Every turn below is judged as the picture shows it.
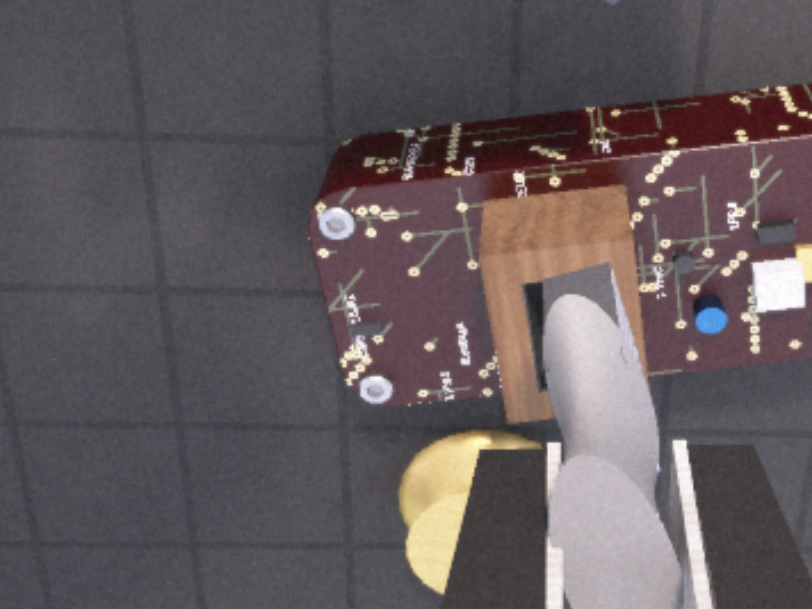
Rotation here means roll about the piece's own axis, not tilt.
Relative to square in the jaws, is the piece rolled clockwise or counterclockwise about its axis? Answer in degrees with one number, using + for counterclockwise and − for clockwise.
15
